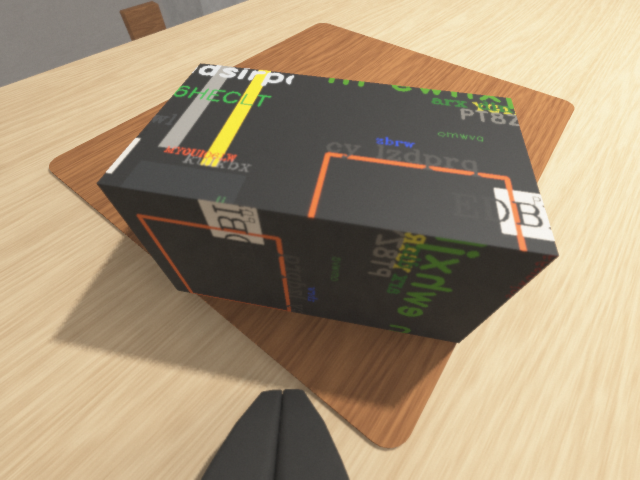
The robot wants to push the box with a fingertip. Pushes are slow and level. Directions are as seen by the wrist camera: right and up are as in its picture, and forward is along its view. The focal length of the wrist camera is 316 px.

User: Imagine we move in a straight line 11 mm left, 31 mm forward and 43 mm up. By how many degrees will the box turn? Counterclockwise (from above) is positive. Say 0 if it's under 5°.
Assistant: -14
